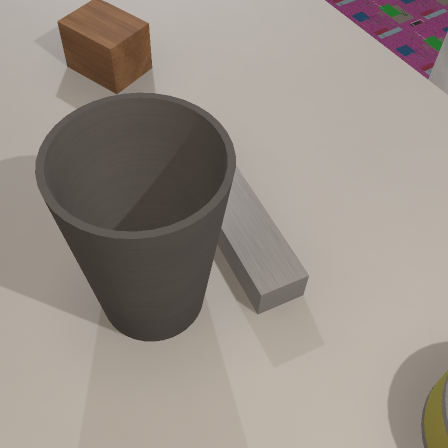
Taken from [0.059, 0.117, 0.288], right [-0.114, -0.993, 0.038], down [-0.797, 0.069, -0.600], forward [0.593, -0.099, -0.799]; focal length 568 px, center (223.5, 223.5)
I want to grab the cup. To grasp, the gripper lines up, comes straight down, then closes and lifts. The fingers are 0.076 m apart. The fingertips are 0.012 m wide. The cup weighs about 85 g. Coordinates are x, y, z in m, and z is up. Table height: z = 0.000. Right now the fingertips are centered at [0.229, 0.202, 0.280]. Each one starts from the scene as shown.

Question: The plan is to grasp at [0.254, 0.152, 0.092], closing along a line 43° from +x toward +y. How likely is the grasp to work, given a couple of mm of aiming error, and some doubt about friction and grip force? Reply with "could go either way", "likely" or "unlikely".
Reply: likely

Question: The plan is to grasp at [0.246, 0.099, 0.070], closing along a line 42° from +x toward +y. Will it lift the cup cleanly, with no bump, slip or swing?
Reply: No.

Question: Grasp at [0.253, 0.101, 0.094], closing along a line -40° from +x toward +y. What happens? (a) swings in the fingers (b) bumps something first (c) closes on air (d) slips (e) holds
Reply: e

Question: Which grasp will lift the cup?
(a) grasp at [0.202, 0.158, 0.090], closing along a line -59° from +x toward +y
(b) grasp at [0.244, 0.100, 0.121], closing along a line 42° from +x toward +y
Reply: (a)
